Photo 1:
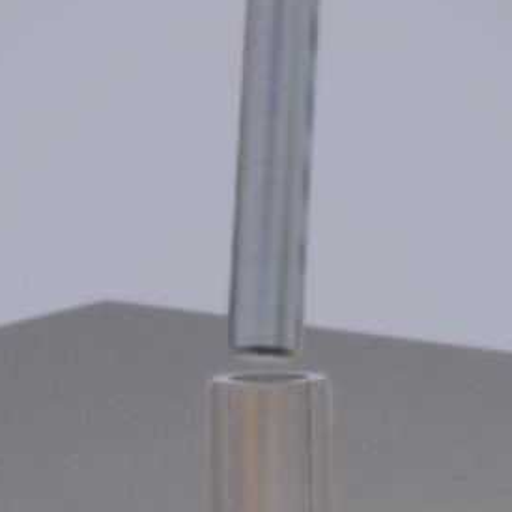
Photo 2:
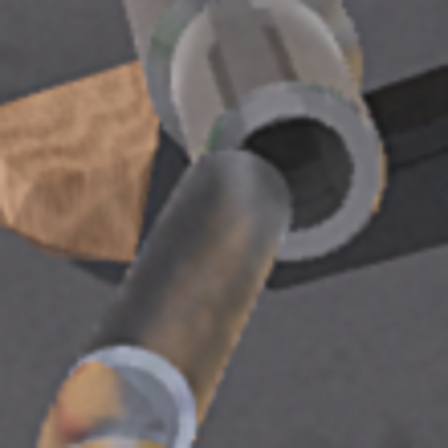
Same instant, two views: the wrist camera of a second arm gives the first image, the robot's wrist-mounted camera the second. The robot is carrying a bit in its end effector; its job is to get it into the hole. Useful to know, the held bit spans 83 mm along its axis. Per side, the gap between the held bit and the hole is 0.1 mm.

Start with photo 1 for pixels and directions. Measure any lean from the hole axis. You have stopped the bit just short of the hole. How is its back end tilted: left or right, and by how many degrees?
Right, 4°
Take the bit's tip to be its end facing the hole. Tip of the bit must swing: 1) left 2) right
2
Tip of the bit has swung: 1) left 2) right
1
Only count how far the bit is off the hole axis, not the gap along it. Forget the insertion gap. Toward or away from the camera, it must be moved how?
Toward the camera
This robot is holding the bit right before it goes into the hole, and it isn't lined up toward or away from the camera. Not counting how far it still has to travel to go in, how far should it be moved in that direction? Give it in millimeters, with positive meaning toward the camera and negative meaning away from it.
+4 mm
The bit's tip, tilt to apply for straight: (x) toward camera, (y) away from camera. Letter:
y
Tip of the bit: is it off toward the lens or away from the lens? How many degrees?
Toward the lens, 13°
